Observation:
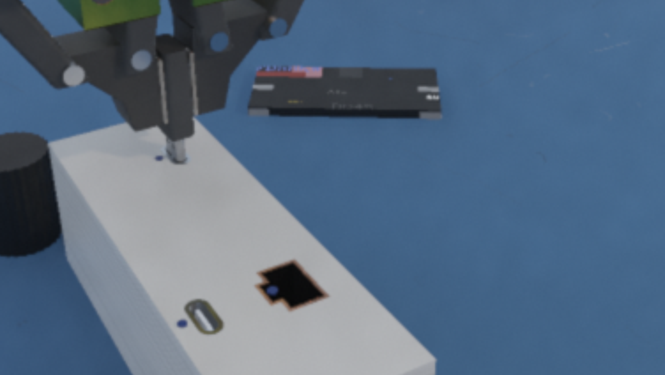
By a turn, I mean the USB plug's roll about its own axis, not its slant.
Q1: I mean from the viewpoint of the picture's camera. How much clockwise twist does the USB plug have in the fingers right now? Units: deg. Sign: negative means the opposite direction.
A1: 0
